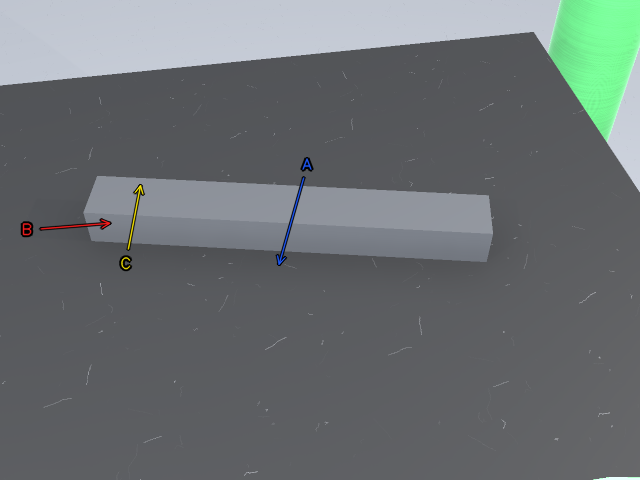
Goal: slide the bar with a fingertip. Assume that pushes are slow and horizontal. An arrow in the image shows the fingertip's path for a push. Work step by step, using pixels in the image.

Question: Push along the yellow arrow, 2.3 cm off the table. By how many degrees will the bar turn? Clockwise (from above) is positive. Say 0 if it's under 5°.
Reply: Center of mass: (289, 218)
Path: (128, 249) to (140, 185)
Looking along the push, its line passes 10.5 cm left of the center of mass.
Pushing on the left turns it clockwise.
Answer: 13
